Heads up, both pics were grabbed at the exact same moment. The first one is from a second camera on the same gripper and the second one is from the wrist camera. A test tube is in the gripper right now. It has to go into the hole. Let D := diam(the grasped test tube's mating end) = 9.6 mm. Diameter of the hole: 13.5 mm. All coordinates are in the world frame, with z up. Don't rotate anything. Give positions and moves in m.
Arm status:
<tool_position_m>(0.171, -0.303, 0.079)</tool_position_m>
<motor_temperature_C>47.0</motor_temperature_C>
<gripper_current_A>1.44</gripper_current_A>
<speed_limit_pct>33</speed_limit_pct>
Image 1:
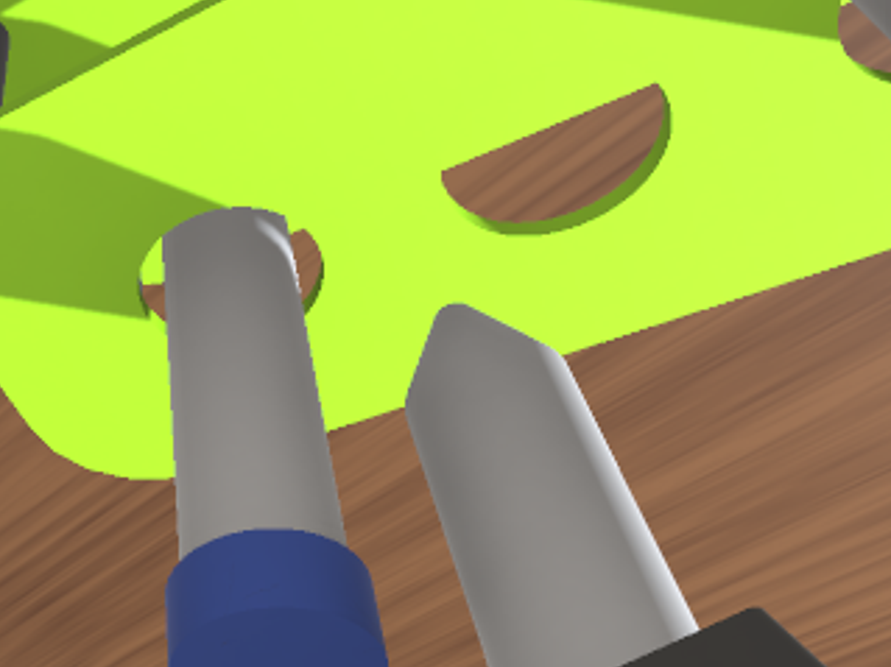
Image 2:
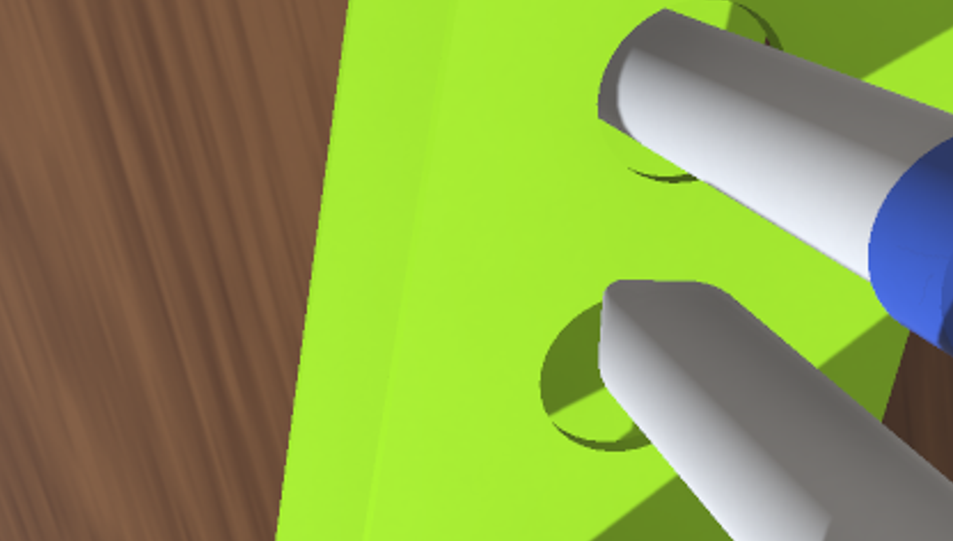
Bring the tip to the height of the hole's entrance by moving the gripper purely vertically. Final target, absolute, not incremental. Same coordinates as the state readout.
(0.171, -0.303, 0.072)

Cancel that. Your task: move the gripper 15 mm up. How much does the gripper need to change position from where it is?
(0.000, 0.000, 0.015)

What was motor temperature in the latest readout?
47.0 C
